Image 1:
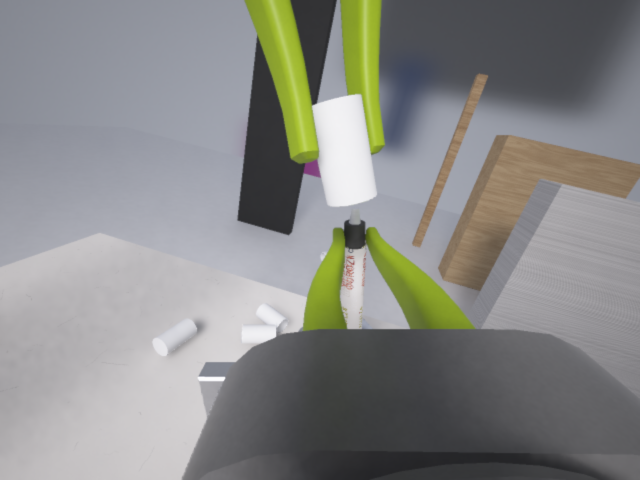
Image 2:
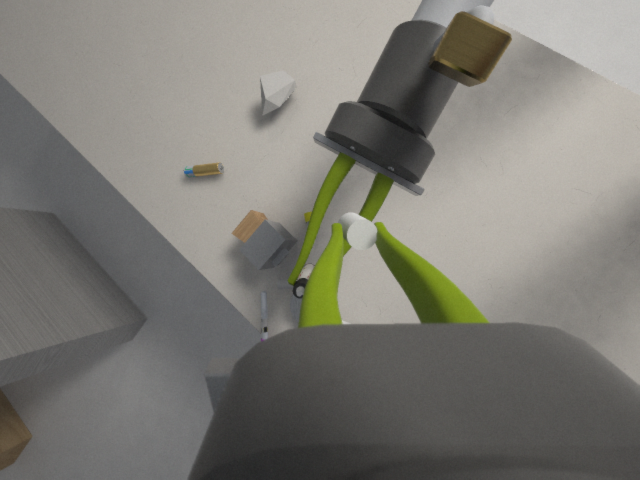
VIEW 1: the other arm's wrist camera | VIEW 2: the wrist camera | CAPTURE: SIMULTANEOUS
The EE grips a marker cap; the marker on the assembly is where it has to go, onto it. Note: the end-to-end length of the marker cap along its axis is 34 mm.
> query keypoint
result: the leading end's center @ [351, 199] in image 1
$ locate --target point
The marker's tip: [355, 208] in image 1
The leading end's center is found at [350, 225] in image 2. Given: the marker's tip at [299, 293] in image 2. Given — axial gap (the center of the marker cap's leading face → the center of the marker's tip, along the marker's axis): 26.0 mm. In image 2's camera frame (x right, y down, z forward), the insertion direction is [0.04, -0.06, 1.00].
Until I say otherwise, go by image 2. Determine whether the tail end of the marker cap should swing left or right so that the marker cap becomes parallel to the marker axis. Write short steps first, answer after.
Leading end at [350, 225]
30 mm back along its center line: [360, 233]
If it were straight, that would be at [353, 225]
The difference has a component of 7.1 px right
At about 1.6 px/mm, that's 7.1 / 1.6 = 4.4 mm
Its tail end leans asin(4.4 / 30) = 8° that way, so its leading end points left
Answer: Left
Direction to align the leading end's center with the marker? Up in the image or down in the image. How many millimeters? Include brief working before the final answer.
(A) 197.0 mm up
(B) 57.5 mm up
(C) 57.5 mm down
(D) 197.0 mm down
Leading end at [350, 225], marker at [299, 293]
Gap along the axis ≈ 26.0 mm
Pushed straight on, it lands at [347, 225]
Its miss has a component of 68.4 px up in the image
Scale that way ≈ 1.19 px/mm
Offset = 68.4 / 1.19 = 57.5 mm
Answer: C
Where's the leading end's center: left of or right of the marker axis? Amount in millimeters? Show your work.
Leading end at [350, 225], marker at [299, 293]
Gap along the axis ≈ 26.0 mm
Pushed straight on, it lands at [347, 225]
Its miss has a component of 48.5 px right
Scale that way ≈ 1.2 px/mm
Offset = 48.5 / 1.2 = 40.4 mm
Answer: Right, 40.4 mm
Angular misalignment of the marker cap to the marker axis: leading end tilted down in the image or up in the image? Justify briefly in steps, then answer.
Leading end at [350, 225]
30 mm back along its center line: [360, 233]
If it were straight, that would be at [353, 225]
The difference has a component of 7.9 px down in the image
At about 1.6 px/mm, that's 7.9 / 1.6 = 4.9 mm
Its tail end leans asin(4.9 / 30) = 9° that way, so its leading end points up in the image
Answer: Up
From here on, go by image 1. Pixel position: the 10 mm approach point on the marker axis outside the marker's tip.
[356, 193]
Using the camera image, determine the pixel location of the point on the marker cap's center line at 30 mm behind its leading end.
[335, 116]
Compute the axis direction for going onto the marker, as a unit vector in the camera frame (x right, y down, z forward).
[0.02, 0.91, 0.41]
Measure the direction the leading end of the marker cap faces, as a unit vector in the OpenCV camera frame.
[0.22, 0.92, 0.33]
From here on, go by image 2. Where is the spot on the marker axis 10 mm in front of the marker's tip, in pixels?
[297, 296]
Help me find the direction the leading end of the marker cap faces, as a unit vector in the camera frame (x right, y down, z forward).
[-0.11, -0.22, 0.97]
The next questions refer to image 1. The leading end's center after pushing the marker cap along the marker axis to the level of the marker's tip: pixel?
[349, 259]
